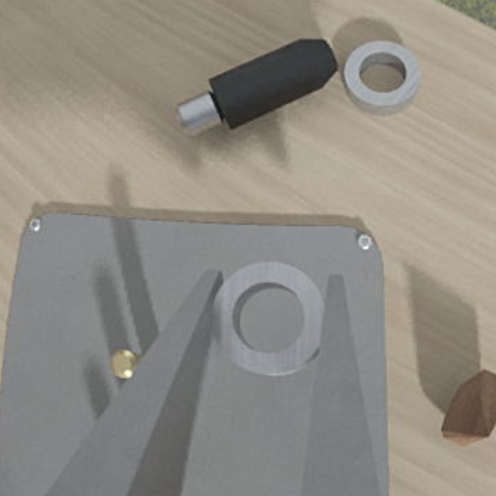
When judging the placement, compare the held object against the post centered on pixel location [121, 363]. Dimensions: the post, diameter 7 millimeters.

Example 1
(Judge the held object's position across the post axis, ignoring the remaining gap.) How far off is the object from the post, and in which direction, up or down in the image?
22.2 mm up

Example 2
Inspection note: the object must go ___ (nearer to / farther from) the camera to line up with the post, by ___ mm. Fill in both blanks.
Farther from, 32.6 mm
